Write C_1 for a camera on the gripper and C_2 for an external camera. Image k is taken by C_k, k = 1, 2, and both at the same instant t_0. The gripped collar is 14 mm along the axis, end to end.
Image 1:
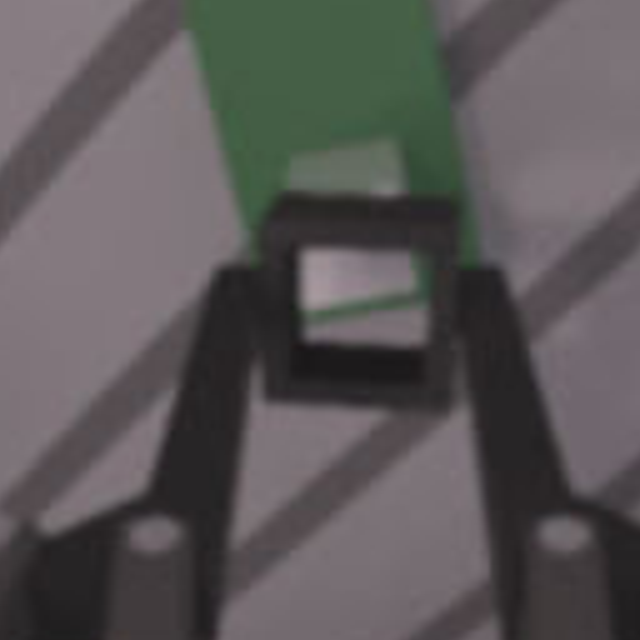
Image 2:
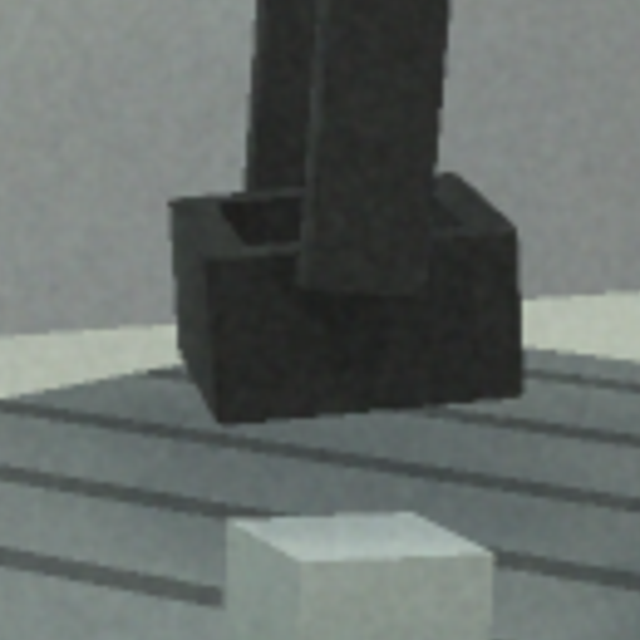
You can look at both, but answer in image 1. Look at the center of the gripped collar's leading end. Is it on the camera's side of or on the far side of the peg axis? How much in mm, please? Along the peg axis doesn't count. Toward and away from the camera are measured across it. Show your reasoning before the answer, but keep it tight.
Image 1: leading end at [367, 282], peg at [348, 249]
Image 2: leading end at [345, 375], peg at [357, 536]
Let g be the gap along the axis, d the offset away from image 1's camera, and s the offset to the right in image 1
s ≈ 3.2 mm
In image 1 it looks 4.3 mm out along the axis: 0.4 g + 0.91 d - 0.02 s = 4.3
In image 2 it looks 13.8 mm out along the axis: 0.98 g + 0.02 d + 0.2 s = 13.8
Solving: g = 13.5 mm, d = -1.1 mm
So: camera's side, 1.1 mm
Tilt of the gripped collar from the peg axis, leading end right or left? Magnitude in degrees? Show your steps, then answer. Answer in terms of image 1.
Leading end at [367, 282]
10 mm back along its center line: [359, 307]
If it were straight, that would be at [365, 314]
The difference has a component of 6.6 px left
At about 7.58 px/mm, that's 6.6 / 7.58 = 0.9 mm
Its back end leans asin(0.9 / 10) = 5° that way, so its leading end points right
So: right, 5°
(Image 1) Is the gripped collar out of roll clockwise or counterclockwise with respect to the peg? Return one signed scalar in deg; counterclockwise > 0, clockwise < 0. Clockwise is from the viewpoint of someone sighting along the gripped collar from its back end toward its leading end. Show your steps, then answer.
Across its leading end, its midline runs from [276, 277] to [460, 286]
Matched to the peg, that would run from [279, 296] to [458, 267]
So it's rolled about 12° clockwise
So: -12
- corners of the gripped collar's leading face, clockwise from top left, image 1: [275, 189], [463, 196], [456, 371], [278, 362]
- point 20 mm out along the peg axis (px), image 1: [341, 308]
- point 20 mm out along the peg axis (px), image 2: [365, 305]
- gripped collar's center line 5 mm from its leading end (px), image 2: [342, 318]
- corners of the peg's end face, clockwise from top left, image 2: [227, 519], [411, 512], [493, 553], [300, 561]
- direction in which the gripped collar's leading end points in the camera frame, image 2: [0.09, 0.97, 0.23]
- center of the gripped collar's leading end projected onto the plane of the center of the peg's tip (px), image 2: [340, 528]
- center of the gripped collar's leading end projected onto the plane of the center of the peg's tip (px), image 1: [370, 243]
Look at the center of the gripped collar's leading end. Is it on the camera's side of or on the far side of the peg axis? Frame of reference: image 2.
far side
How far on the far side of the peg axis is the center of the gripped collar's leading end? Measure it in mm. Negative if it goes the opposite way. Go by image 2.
+3.1
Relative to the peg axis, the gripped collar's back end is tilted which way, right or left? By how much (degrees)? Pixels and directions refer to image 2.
left, 5°
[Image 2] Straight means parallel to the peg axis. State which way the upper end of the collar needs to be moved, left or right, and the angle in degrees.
Right, 5 degrees
